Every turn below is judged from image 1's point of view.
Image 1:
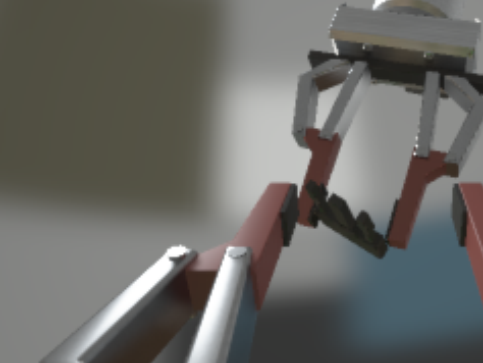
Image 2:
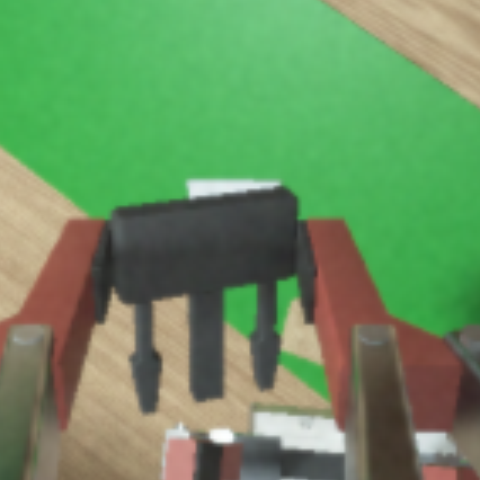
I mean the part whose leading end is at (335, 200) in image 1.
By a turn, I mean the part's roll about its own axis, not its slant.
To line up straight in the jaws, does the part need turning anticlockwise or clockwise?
anticlockwise
